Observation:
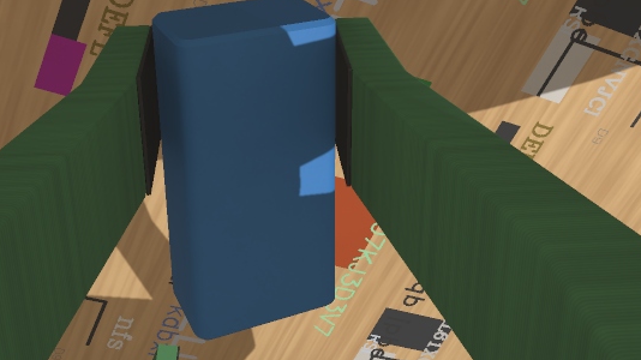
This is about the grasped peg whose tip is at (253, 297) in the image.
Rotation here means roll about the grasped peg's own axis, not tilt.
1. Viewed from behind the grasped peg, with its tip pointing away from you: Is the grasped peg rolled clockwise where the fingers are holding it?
No

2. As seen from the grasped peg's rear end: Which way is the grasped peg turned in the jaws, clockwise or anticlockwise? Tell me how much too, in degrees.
20° anticlockwise

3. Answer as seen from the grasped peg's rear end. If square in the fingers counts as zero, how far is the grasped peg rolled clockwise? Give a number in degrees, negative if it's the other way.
-20

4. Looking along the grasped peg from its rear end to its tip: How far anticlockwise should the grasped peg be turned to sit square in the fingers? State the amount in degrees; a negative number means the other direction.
-20
